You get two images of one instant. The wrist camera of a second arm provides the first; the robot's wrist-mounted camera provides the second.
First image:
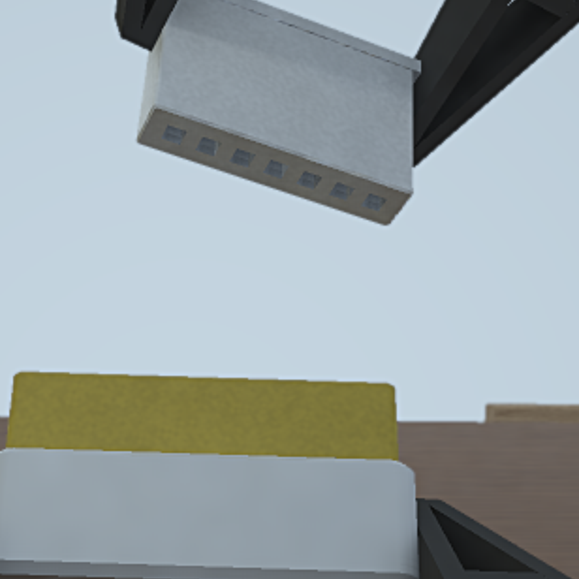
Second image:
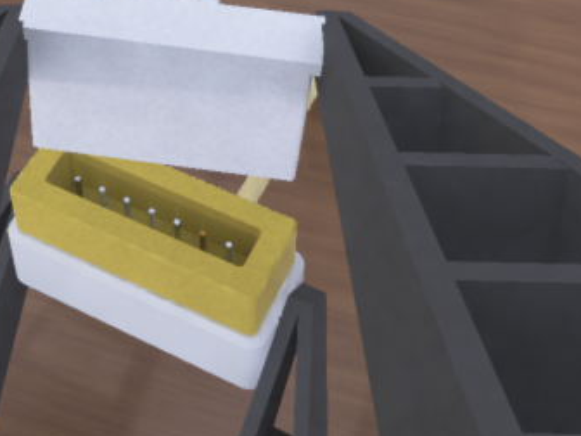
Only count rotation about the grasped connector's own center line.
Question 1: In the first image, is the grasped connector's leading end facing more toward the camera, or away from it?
Toward
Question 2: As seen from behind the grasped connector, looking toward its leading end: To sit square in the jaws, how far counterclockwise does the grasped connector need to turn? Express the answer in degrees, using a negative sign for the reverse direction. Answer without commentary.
7
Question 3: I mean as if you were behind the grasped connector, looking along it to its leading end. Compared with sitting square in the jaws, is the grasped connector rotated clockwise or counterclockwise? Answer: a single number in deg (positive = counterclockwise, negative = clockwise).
-7
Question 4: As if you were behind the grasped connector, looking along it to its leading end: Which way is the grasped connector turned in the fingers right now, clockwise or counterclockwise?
Clockwise
